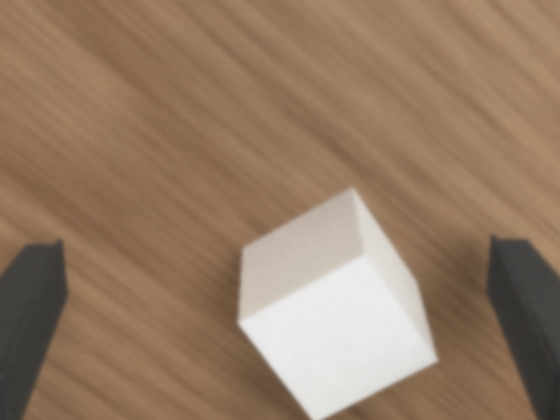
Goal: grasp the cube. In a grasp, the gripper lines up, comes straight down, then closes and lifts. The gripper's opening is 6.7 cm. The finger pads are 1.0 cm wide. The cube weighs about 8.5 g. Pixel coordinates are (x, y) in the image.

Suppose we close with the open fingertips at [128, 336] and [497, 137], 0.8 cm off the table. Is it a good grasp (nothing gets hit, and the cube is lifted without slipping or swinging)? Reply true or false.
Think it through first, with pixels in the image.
Way in: clear.
The fingers overlap it by 1.3 cm from their tips.
Width at the pads: 2.0 cm
Once gripped, the pads press on it head-on.
Weight: about 8.5 g
Center of mass: [334, 300], 0.9 cm horizontally from the middle of where it's gripped
The pads can hold that.
Answer: true
